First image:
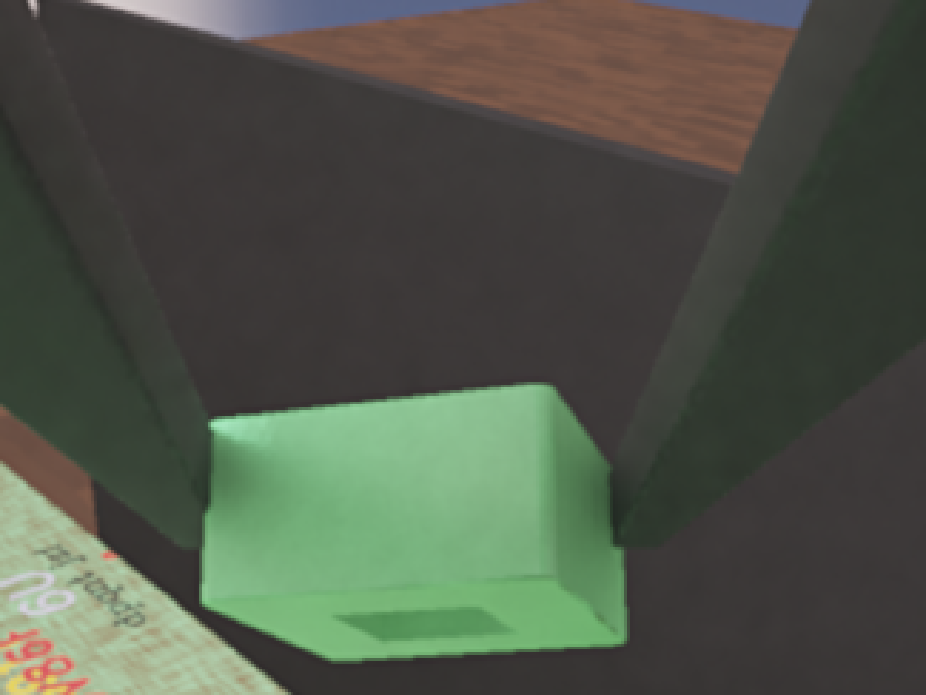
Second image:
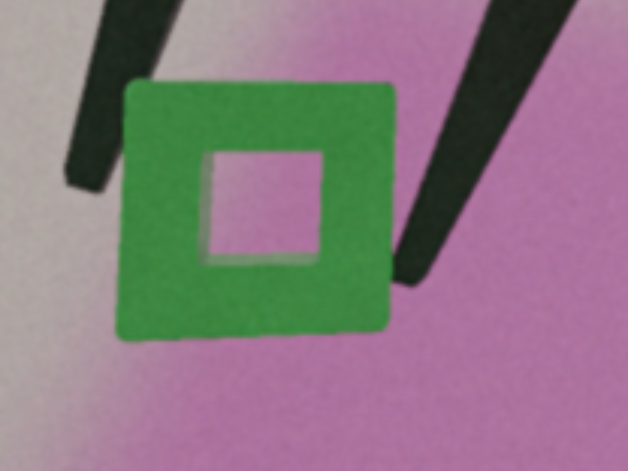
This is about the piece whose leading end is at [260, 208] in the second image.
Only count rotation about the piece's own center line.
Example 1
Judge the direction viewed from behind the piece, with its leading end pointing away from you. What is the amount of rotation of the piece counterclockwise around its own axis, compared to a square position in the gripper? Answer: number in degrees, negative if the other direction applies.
-18
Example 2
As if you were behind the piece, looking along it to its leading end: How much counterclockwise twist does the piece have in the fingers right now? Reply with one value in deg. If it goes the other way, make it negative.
-18
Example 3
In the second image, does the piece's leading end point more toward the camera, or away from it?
toward
